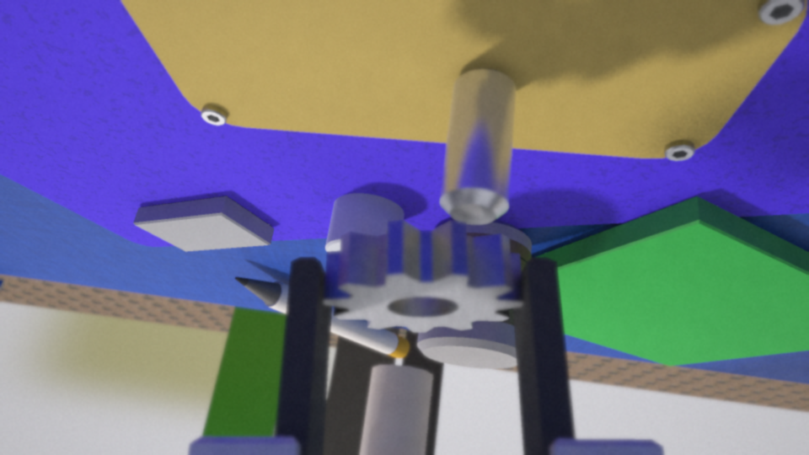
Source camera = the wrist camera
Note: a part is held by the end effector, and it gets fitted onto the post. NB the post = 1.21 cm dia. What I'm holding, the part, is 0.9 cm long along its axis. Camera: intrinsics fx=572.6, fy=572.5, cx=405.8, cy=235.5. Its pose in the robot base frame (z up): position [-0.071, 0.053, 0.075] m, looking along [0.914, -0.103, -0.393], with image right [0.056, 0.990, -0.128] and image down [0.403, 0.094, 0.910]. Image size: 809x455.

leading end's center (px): (422, 260)
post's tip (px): (472, 214)
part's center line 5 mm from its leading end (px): (422, 287)
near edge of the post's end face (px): (474, 204)
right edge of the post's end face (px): (496, 217)
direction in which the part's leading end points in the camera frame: [0.01, -0.91, 0.41]

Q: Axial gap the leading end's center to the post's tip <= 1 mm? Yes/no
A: no
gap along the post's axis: 7.8 mm
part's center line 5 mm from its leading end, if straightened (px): (419, 286)
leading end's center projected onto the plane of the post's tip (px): (427, 220)

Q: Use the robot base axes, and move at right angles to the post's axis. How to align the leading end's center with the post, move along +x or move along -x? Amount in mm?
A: -x, 4.3 mm

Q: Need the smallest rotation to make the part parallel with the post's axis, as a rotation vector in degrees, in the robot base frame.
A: [7, 0, 0]

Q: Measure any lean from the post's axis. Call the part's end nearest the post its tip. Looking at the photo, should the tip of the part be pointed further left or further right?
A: It should be pointed further right.

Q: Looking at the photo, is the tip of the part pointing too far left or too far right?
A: It's pointing too far left.

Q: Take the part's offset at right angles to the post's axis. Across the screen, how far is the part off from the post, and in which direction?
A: 7.9 mm to the left

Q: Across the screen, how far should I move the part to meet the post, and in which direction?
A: 7.9 mm to the right

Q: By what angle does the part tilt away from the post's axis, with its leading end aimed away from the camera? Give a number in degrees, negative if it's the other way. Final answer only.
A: +0.4

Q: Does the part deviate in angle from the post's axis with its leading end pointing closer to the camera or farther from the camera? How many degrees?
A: farther, 0.4 degrees

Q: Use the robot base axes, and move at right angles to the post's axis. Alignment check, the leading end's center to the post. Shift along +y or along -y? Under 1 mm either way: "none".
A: +y

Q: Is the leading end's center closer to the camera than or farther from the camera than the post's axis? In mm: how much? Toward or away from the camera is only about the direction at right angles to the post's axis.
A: farther, 4.5 mm

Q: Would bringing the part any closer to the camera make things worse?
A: No

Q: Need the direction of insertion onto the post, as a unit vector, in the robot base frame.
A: [0.00, 0.00, -1.00]
